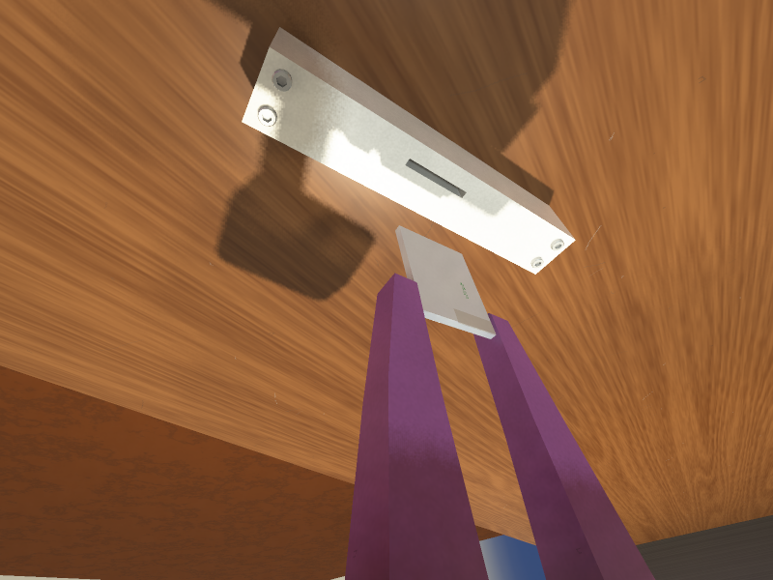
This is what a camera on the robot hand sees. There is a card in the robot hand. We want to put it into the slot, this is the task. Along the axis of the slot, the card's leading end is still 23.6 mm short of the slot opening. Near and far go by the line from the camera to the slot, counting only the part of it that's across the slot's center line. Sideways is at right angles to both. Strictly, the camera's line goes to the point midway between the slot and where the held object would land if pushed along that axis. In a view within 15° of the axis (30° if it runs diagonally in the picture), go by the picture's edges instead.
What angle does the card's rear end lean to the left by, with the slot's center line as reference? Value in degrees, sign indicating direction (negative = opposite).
-1.2
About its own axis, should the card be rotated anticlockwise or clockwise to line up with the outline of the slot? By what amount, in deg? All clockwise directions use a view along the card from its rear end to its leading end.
0.4° clockwise
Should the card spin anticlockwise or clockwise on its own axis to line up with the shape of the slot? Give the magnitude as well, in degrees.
0.4° clockwise
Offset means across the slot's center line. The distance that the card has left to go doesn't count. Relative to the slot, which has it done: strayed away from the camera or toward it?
away
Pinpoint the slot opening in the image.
(437, 179)
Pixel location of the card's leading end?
(429, 242)
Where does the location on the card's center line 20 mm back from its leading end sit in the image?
(446, 290)
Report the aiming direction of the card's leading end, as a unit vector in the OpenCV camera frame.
[-0.14, -0.71, 0.69]
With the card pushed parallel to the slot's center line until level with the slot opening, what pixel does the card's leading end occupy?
(417, 200)
